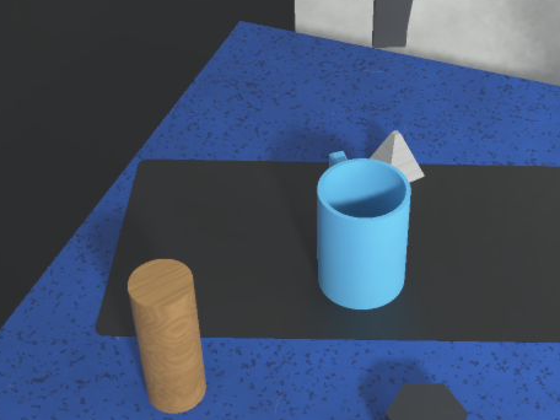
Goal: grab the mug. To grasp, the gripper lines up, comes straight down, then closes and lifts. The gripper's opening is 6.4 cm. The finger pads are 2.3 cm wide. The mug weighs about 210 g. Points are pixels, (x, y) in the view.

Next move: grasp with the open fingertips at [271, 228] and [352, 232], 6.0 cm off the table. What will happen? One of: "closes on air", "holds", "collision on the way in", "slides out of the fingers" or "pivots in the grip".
holds
